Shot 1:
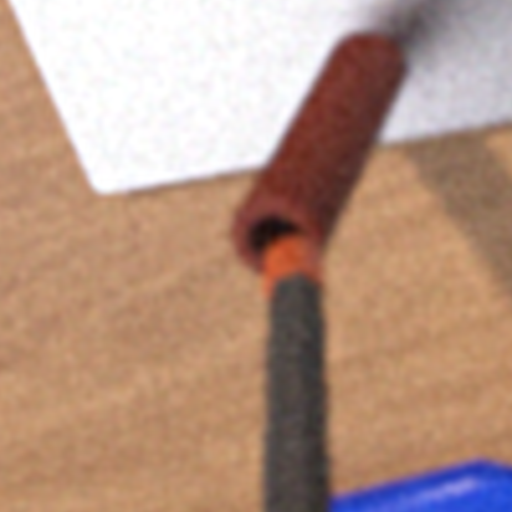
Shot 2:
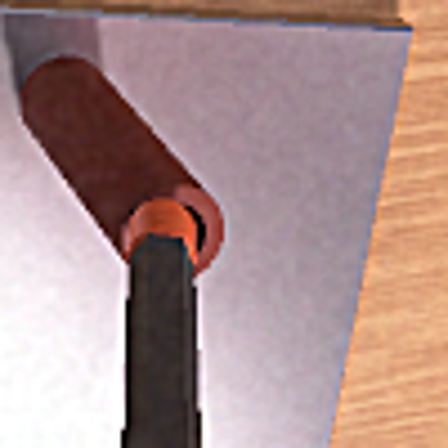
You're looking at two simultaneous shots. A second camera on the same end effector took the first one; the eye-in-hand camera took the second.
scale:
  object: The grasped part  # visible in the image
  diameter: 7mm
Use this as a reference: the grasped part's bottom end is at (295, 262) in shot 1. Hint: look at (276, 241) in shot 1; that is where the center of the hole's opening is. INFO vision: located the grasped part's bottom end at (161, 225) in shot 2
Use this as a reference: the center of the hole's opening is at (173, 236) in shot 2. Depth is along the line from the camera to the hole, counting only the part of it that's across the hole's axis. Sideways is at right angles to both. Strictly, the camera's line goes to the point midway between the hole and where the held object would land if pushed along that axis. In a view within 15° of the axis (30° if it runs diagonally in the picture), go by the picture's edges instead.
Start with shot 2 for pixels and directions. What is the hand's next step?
Swing the grasped part's rear end 18° right, pivoting on its leading end. Shift the grasped part 2.0 mm right and 2.4 mm down in the image. Then slide it straight in.
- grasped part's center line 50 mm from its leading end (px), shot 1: (296, 493)
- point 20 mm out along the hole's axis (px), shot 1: (225, 338)
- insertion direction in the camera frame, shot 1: [0.29, -0.56, 0.78]
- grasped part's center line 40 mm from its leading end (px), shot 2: (161, 414)
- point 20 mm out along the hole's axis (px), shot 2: (236, 315)
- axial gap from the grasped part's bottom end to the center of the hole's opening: 2.0 mm
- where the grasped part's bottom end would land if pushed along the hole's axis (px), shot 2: (155, 217)
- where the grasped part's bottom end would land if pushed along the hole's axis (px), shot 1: (299, 253)
